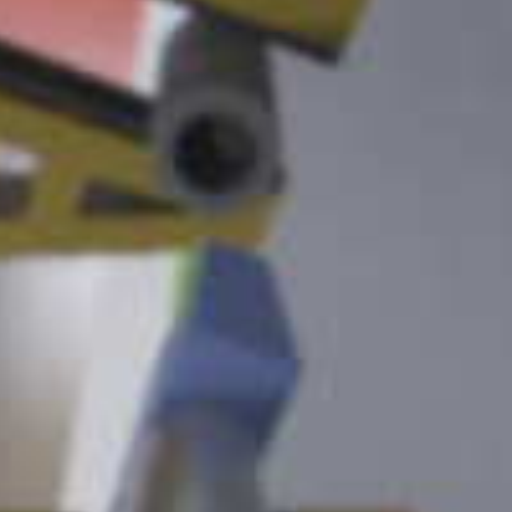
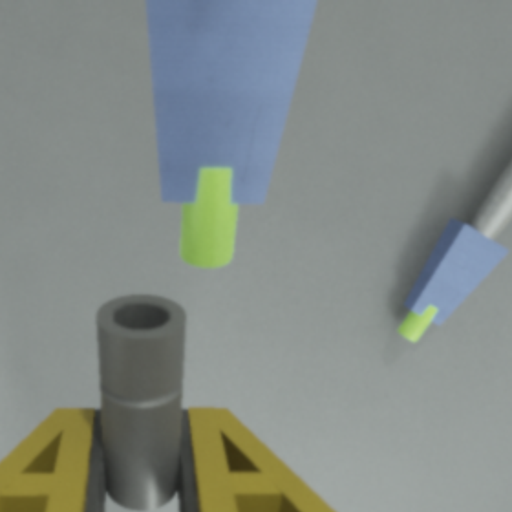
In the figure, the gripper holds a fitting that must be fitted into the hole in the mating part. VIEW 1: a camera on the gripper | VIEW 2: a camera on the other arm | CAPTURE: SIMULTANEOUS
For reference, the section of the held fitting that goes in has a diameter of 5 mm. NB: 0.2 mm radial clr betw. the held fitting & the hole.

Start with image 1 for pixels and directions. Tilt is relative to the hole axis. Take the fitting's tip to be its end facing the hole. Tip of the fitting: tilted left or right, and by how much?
Right by 2°
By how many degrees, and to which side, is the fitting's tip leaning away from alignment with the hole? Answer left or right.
2 degrees, right
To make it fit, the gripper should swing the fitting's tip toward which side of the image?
Left
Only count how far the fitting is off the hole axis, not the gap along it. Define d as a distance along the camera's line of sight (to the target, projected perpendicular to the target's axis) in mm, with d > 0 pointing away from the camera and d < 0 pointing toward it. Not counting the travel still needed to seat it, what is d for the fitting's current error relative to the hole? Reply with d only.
6.7
